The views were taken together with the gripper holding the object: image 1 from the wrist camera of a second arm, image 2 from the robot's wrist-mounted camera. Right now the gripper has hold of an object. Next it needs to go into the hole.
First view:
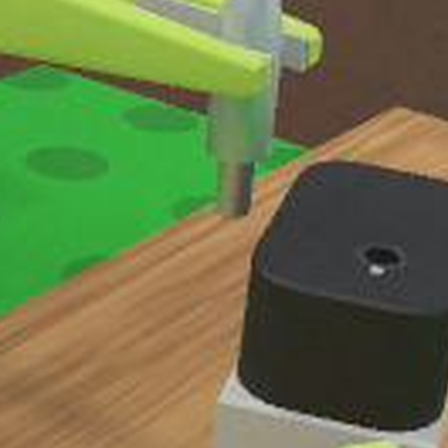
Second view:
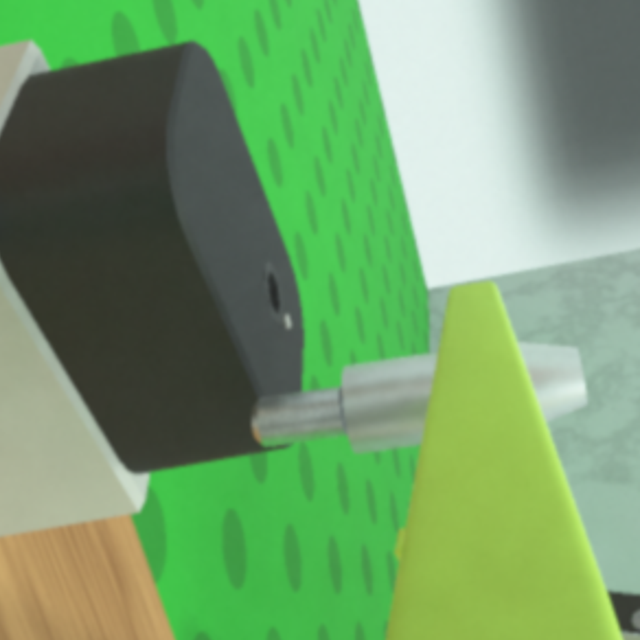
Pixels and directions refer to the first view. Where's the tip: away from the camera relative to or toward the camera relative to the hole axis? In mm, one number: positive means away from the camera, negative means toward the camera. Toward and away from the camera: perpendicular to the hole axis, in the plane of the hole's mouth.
7

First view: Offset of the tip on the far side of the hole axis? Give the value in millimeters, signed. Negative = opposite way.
7
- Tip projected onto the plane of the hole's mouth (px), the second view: [254, 423]
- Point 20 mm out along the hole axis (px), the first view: [404, 133]
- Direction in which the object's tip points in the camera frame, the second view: [-0.99, 0.16, 0.07]

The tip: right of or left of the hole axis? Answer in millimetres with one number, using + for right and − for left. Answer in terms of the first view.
-24

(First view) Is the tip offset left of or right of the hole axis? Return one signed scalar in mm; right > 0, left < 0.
-24

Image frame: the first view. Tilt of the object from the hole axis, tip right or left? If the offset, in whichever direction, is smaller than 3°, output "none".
none
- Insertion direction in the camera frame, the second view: [-0.98, 0.19, 0.08]
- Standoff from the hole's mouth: 0 mm
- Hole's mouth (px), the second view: [273, 292]

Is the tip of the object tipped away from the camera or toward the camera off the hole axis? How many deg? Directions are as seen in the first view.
Away, 2°
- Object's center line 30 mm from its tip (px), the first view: [250, 30]
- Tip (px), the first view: [231, 214]
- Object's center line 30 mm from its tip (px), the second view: [517, 385]
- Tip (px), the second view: [256, 423]
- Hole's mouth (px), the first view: [382, 256]
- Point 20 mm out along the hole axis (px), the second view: [419, 264]
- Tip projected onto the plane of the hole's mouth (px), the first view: [231, 216]

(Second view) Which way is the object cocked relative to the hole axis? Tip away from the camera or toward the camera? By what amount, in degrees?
Toward, 1°
